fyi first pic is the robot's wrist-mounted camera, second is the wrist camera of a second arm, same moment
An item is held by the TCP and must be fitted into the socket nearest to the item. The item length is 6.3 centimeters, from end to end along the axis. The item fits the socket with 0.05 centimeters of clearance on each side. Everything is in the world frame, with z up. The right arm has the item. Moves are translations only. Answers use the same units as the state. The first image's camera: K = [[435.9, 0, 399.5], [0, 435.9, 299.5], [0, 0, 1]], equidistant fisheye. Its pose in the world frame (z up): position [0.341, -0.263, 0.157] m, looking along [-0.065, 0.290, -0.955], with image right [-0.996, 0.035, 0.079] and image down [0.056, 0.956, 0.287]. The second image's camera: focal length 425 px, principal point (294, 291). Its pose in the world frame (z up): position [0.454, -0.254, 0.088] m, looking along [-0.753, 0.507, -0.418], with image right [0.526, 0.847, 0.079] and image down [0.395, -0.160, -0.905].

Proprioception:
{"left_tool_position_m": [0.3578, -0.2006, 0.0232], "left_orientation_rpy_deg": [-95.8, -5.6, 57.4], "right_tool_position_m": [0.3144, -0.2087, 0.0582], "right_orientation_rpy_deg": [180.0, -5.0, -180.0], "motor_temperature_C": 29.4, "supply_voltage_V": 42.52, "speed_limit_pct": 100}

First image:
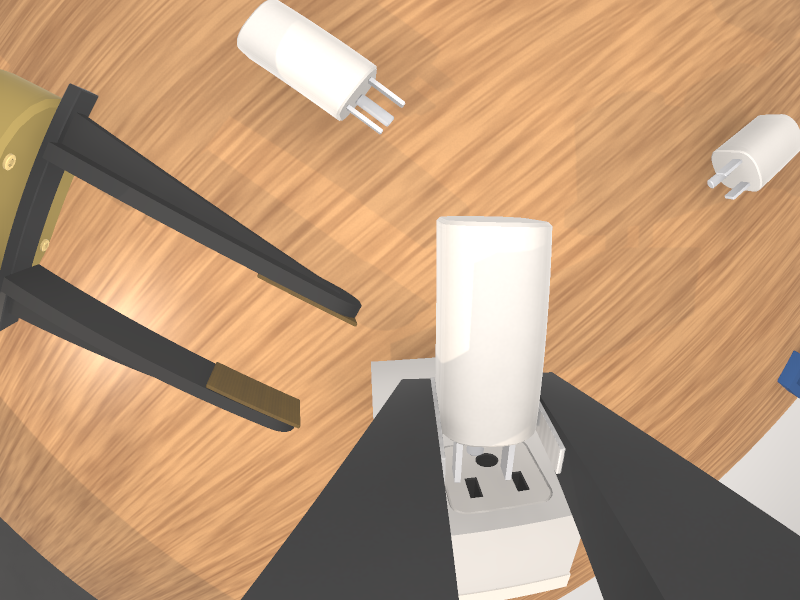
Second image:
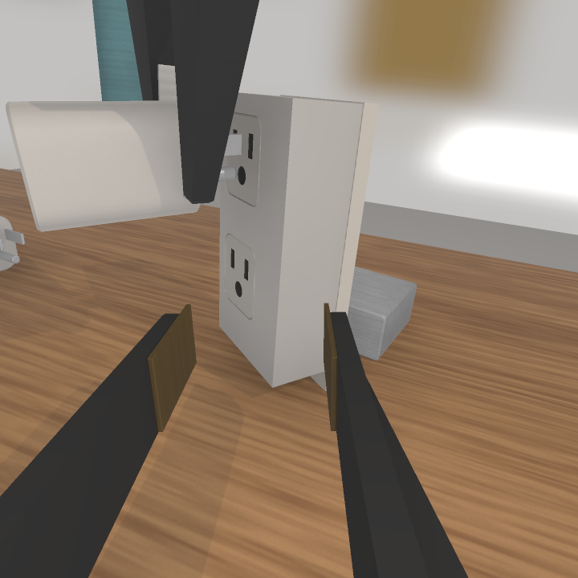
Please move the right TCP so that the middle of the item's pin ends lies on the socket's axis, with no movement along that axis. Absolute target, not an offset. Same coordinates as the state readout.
[0.3097, -0.2087, 0.0563]
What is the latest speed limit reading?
100%
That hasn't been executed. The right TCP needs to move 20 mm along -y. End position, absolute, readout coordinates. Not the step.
[0.3144, -0.2287, 0.0582]
